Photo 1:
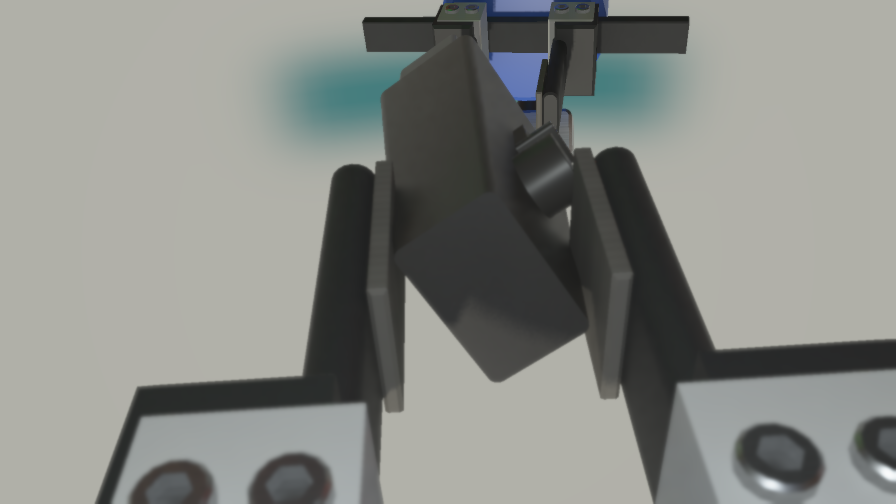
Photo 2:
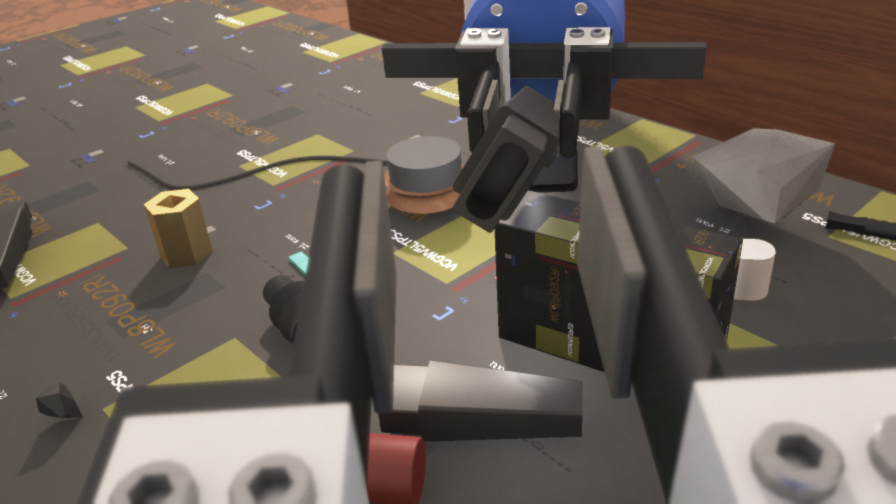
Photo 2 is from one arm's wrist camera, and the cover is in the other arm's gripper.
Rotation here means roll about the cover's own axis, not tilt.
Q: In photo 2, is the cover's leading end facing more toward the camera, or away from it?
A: toward
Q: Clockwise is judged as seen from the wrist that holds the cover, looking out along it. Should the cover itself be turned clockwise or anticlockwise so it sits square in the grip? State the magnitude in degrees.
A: clockwise, 32°
